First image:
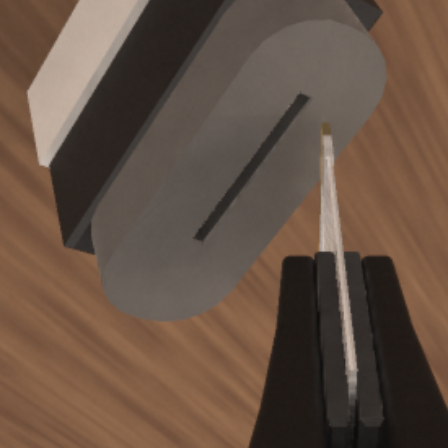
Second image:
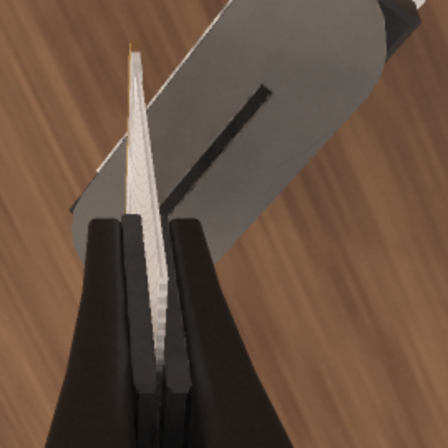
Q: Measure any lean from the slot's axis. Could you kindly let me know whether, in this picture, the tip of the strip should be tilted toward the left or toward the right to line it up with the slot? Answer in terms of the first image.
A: The tip should be tilted toward the left.

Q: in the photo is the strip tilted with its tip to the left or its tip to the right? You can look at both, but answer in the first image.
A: right

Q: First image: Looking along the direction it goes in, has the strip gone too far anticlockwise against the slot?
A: Yes

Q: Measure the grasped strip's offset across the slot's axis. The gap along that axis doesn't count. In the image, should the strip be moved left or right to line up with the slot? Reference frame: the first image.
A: Left

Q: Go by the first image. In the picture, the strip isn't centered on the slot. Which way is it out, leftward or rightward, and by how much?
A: Rightward, 6.9 mm

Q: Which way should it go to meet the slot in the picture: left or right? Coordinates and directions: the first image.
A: Left

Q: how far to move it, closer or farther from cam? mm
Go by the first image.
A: closer, 7.6 mm

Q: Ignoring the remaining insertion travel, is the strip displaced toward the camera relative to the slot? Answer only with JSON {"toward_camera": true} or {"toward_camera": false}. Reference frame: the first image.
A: {"toward_camera": false}

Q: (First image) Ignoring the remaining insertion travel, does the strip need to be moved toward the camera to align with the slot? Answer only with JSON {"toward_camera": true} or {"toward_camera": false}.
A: {"toward_camera": true}

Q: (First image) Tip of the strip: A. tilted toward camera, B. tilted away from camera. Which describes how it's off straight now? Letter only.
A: B
